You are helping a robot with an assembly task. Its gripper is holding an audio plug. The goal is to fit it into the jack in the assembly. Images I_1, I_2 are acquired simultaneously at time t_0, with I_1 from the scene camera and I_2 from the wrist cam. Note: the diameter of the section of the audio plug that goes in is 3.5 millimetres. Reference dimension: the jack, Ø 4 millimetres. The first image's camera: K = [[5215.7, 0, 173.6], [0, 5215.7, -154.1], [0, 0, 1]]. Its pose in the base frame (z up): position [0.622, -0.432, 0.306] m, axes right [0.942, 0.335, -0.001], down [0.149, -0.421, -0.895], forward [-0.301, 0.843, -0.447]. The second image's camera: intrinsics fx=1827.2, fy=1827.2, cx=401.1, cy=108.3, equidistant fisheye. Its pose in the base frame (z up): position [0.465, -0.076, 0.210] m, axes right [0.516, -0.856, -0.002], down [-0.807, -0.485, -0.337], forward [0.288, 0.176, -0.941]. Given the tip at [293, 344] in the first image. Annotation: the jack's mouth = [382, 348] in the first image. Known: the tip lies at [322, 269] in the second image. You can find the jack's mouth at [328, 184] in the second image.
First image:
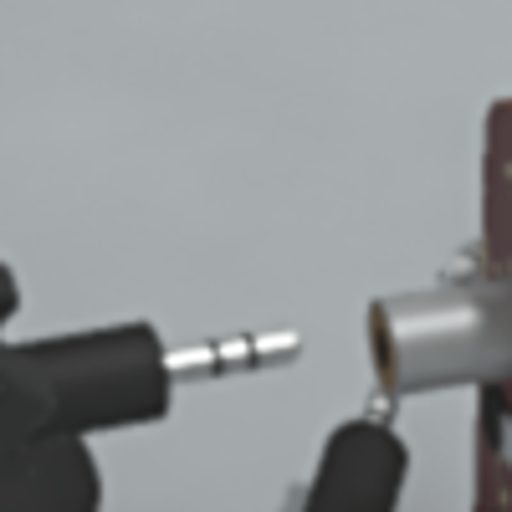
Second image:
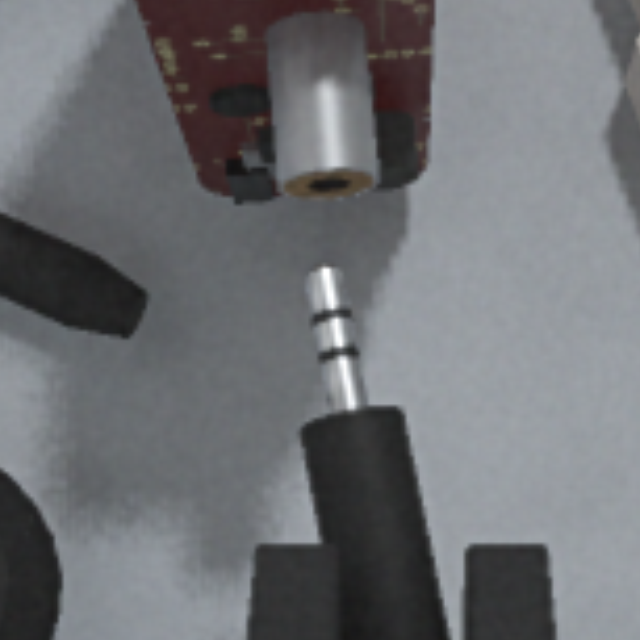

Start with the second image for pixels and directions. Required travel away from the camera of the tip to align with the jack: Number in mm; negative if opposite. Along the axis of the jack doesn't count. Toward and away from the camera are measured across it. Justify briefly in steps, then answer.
The second image: tip at [322, 269], jack at [328, 184]
The first image: tip at [293, 344], jack at [382, 348]
Let g be the gap along the axis, d the offset away from the second image's camera, and s the offset to the right in the second image
s ≈ -1.3 mm
In the second image it looks 7.4 mm out along the axis: 0.95 g + 0.3 d = 7.4
In the first image it looks -1.6 mm across the axis (down is positive): 0.82 d + 0.57 s = -1.6
Solving: g = 8.1 mm, d = -1.0 mm
=> 1.0
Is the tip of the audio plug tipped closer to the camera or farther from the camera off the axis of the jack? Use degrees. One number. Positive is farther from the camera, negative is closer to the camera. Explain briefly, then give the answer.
If it were straight, the audio plug would be seen about 75° from end-on
It's seen about 73° from end-on
Its back end leans 75 - 73 = 2° closer to the camera, so its tip points farther from the camera
=> 2
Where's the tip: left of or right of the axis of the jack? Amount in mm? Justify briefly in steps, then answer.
Tip at [322, 269], jack at [328, 184]
Gap along the axis ≈ 8.1 mm
Pushed straight in, it lands at [314, 181]
Its miss has a component of 13.9 px left
Scale that way ≈ 11.11 px/mm
Offset = 13.9 / 11.11 = 1.3 mm
=> left, 1.3 mm
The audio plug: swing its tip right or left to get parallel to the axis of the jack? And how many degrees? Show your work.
Tip at [322, 269]
30 mm back along its center line: [387, 601]
If it were straight, that would be at [352, 608]
The difference has a component of 35.1 px right
At about 11.86 px/mm, that's 35.1 / 11.86 = 3.0 mm
Its back end leans asin(3.0 / 30) = 6° that way, so its tip points left
=> right, 6°
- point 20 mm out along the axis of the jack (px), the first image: [173, 382]
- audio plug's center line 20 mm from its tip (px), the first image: [89, 381]
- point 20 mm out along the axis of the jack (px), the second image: [348, 401]
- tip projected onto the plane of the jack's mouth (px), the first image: [378, 330]
